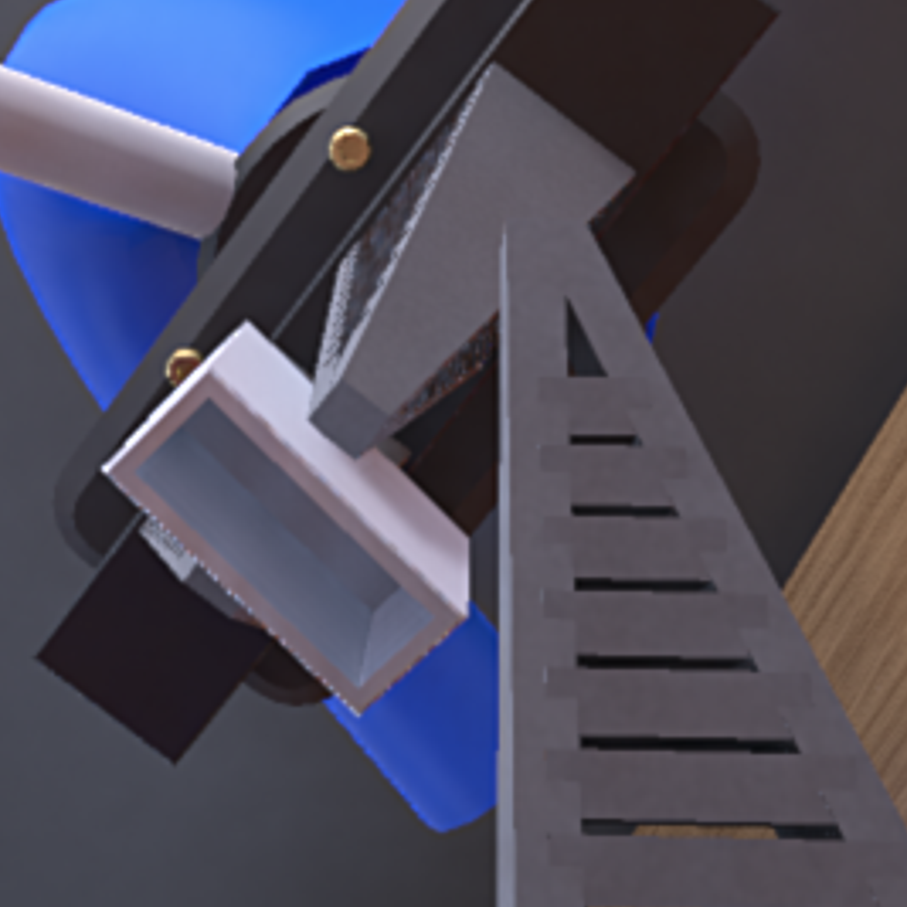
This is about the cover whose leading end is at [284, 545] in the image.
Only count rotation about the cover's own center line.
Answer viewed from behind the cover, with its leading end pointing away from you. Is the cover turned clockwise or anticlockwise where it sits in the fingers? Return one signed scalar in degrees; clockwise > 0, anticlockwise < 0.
-8

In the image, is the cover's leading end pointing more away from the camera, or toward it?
Toward

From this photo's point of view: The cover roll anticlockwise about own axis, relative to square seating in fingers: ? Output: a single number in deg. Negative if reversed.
-8
